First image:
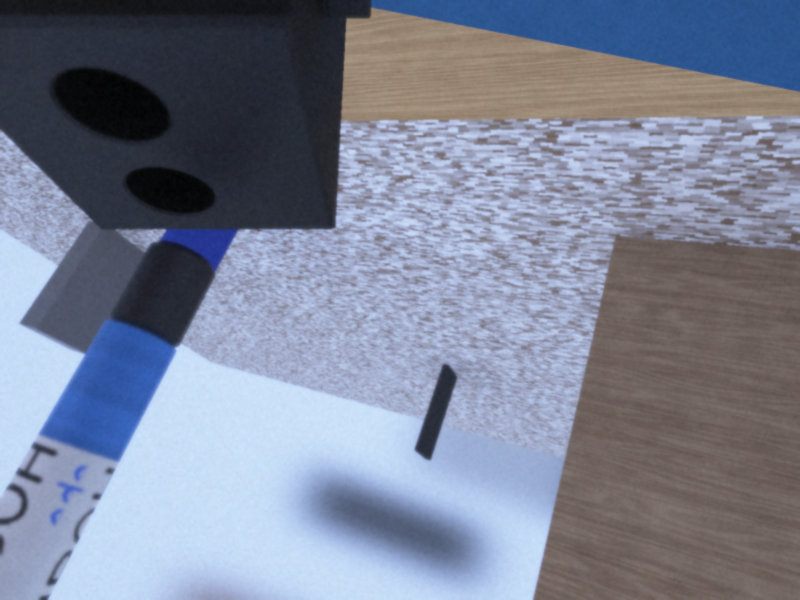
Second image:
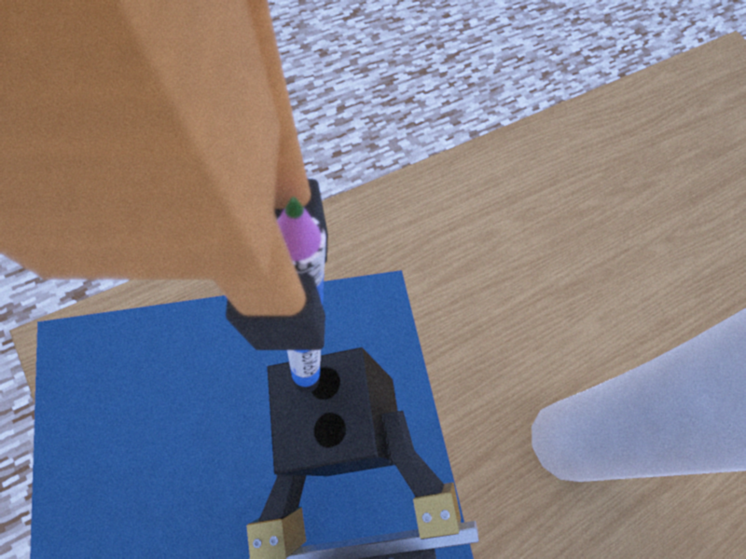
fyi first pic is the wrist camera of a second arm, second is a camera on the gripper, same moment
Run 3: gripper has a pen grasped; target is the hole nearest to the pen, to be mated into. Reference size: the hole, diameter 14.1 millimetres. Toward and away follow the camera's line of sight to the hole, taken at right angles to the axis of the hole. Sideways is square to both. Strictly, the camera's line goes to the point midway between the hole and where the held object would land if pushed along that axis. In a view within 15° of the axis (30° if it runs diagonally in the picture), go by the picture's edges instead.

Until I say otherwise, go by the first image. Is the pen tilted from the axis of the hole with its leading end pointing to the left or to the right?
Right

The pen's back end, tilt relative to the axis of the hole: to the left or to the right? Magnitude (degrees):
Left, 17°

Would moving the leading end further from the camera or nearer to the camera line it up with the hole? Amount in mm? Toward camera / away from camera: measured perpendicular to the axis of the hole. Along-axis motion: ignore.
Further, 1.9 mm

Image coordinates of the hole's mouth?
(171, 193)

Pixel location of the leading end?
(185, 256)

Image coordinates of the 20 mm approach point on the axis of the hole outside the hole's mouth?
(150, 303)

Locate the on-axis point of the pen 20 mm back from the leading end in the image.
(122, 370)

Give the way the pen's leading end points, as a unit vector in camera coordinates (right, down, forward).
[0.31, -0.87, 0.39]

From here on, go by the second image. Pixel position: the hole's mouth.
(324, 383)

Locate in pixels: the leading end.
(306, 380)

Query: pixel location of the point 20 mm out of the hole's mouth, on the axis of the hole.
(309, 374)

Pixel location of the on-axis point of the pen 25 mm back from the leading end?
(305, 366)

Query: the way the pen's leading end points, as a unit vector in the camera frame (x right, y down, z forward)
[-0.10, 0.38, 0.92]

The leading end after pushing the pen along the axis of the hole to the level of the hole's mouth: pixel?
(315, 385)

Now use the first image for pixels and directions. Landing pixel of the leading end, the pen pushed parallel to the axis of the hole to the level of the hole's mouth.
(196, 193)
